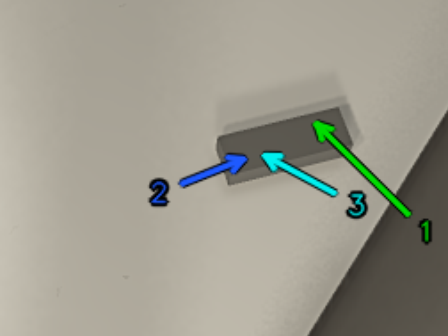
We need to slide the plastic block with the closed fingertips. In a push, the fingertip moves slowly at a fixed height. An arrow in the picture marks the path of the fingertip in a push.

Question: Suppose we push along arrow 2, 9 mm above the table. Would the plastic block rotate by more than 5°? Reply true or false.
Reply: false
